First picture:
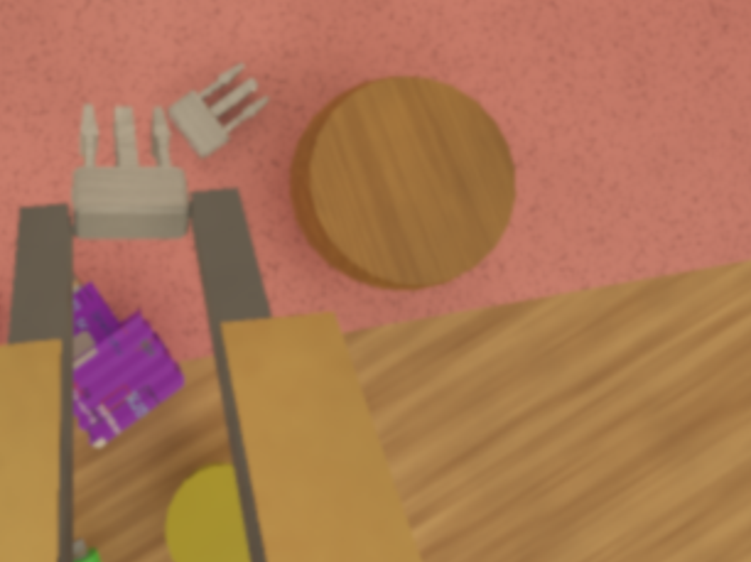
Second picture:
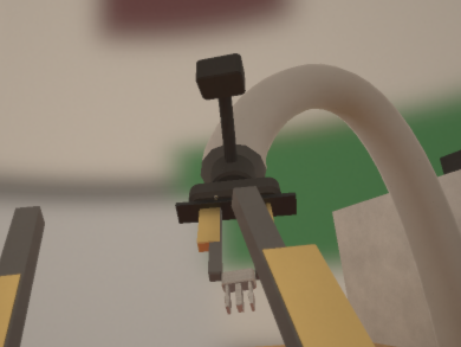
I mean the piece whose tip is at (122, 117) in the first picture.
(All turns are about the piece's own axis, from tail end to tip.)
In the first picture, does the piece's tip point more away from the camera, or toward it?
Away

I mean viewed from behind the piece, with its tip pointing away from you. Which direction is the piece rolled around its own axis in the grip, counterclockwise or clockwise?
Clockwise

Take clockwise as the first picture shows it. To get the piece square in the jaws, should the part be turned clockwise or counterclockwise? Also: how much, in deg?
8.0 deg counterclockwise

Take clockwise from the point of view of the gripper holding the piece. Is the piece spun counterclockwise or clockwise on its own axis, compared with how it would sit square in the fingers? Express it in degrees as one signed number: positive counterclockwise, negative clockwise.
-8.0

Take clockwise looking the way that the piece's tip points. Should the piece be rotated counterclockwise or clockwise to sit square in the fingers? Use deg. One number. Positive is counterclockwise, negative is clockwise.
8.0
